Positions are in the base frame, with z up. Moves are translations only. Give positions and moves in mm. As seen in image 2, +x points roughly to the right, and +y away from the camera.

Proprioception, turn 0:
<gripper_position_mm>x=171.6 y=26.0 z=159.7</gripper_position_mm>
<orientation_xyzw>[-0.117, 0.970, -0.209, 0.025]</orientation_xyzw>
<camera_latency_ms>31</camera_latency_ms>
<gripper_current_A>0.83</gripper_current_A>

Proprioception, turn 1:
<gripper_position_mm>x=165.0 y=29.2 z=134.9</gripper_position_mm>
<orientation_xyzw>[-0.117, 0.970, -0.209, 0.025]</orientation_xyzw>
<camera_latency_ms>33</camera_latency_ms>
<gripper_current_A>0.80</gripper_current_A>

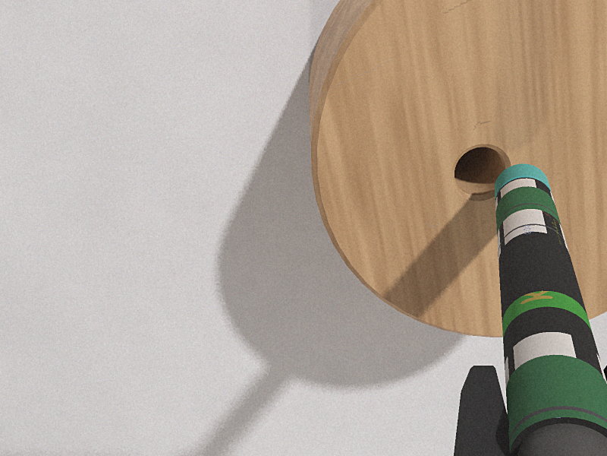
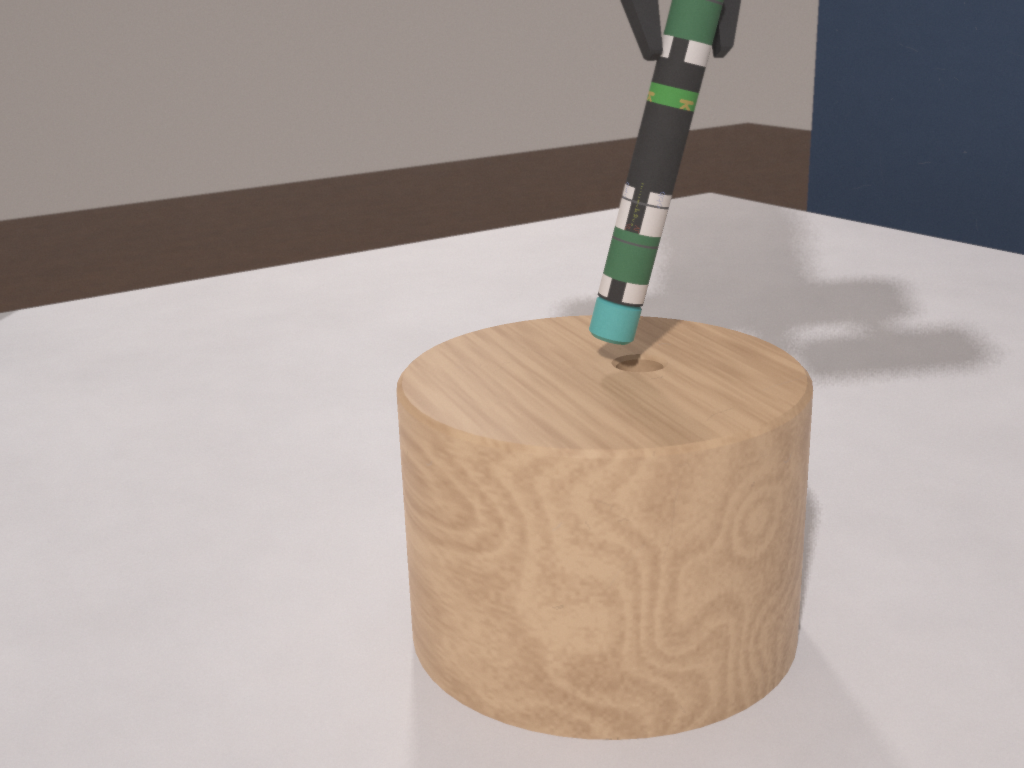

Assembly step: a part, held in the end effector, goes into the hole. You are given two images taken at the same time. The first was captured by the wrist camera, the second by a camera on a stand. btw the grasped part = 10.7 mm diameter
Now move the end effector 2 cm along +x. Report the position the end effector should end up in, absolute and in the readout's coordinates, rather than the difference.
x=185.0 y=29.2 z=134.9
